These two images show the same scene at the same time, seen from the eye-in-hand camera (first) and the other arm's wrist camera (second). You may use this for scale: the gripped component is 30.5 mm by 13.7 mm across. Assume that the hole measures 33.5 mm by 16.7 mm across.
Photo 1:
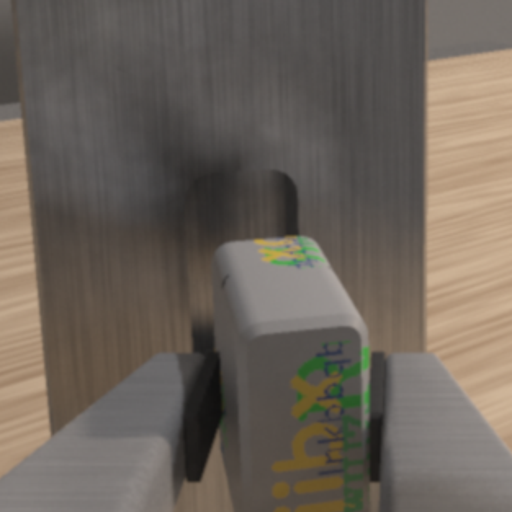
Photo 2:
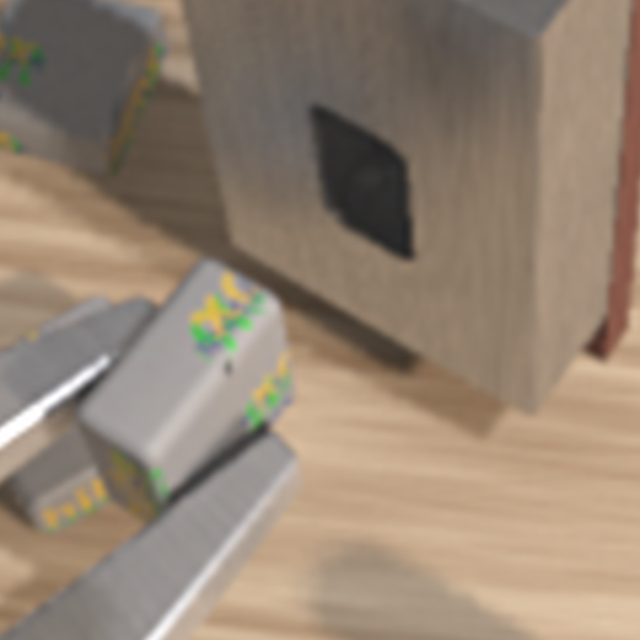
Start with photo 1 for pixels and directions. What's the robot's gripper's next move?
It's lined up and straight, so guide it straight in.
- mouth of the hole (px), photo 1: (245, 278)
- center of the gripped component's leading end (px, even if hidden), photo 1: (268, 349)
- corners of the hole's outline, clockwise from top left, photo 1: (183, 175), (297, 167), (302, 374), (194, 386)
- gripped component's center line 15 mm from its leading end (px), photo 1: (287, 400)
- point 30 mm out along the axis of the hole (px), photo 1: (273, 359)
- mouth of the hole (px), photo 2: (363, 186)
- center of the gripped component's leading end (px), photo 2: (252, 325)
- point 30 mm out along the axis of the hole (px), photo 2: (237, 344)
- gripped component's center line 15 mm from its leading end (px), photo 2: (187, 407)
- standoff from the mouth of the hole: 27 mm
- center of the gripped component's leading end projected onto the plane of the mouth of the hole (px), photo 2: (363, 186)
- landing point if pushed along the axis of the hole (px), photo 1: (244, 279)
